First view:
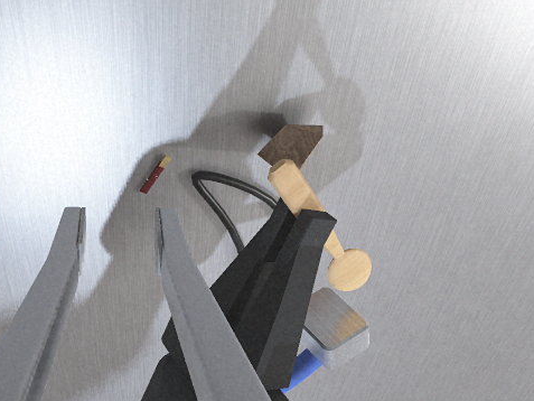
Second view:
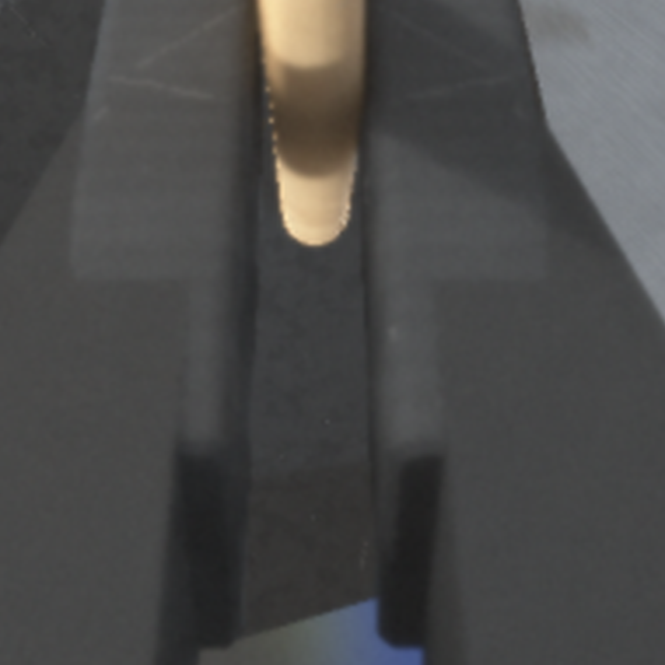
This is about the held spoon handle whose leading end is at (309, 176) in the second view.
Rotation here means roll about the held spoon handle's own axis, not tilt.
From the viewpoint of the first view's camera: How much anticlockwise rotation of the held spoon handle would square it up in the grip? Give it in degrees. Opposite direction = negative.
+7
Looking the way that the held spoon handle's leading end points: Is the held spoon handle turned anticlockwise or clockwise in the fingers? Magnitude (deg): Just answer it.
7° anticlockwise
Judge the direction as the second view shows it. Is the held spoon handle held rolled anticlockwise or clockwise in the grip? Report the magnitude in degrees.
7° anticlockwise
